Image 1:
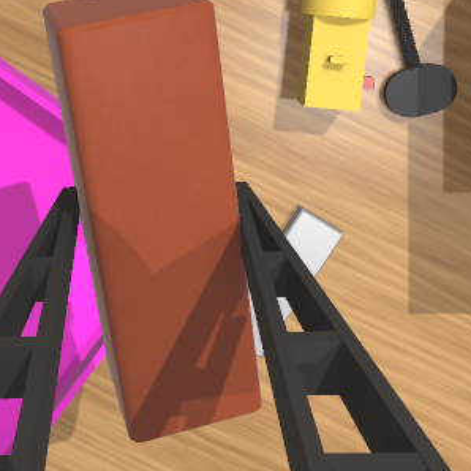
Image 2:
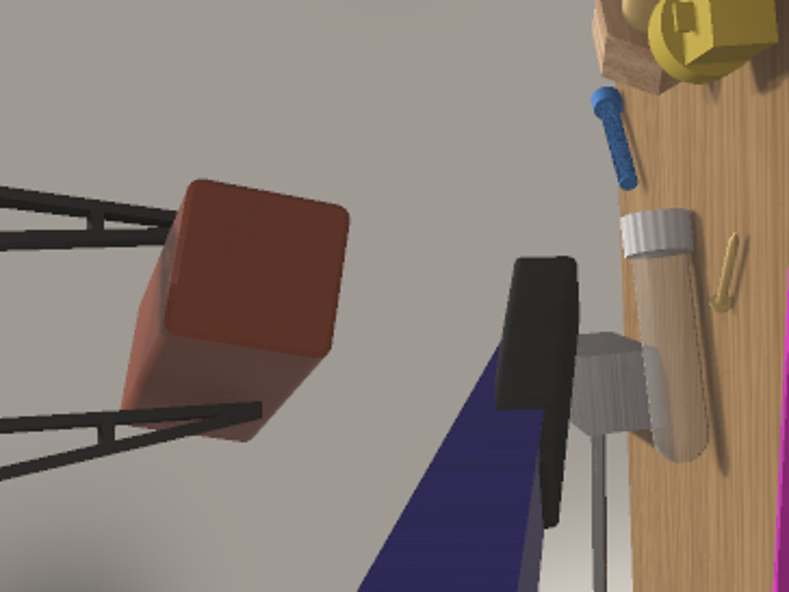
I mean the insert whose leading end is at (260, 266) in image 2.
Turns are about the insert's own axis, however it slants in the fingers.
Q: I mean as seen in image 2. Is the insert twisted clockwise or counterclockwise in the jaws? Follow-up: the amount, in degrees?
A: clockwise, 13.1°
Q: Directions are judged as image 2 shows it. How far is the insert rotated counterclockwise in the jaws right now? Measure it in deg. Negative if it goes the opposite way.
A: -13.1
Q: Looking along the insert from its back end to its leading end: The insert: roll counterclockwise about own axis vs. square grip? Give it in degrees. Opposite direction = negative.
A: +13.1
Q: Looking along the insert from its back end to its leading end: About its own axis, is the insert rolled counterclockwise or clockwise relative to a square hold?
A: counterclockwise
